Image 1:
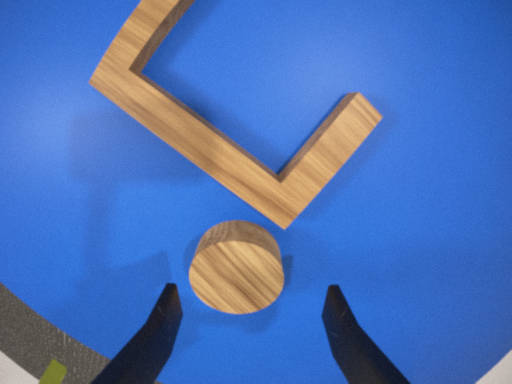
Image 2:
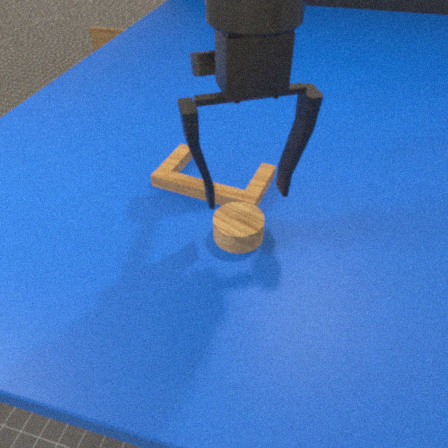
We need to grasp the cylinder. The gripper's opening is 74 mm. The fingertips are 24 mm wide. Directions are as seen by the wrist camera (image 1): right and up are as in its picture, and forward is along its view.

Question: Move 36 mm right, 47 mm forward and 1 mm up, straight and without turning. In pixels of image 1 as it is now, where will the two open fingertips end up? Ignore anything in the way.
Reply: (251, 273) and (355, 270)

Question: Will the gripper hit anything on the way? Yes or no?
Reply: Yes

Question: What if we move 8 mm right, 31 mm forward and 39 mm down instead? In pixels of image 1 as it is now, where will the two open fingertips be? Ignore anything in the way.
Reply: (210, 334) and (320, 333)

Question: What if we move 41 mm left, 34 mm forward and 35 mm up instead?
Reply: (133, 224) and (246, 228)
